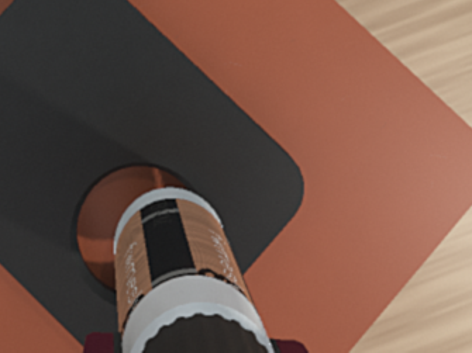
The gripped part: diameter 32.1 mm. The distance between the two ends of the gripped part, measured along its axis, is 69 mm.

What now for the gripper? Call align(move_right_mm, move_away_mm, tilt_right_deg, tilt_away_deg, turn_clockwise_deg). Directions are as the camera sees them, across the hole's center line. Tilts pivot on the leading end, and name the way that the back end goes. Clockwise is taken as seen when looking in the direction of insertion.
align(-7.8, -2.1, 0, 1, 0)
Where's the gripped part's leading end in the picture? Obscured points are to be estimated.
(169, 242)
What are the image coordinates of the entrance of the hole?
(140, 235)
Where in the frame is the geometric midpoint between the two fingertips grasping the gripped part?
(193, 344)
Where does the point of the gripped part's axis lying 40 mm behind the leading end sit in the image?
(190, 336)
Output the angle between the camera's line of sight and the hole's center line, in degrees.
27°
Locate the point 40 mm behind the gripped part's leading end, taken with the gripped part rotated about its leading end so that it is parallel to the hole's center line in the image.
(190, 340)
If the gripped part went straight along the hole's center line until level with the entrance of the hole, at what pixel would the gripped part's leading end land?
(168, 237)
